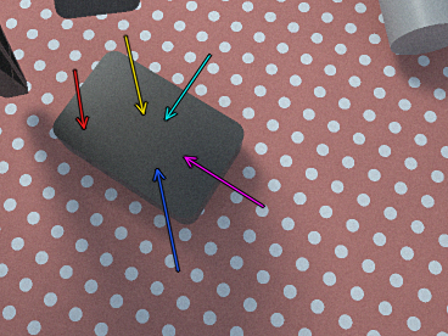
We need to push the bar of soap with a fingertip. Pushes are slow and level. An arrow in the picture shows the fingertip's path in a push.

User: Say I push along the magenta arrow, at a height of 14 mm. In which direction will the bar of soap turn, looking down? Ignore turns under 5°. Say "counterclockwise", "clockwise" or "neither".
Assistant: neither
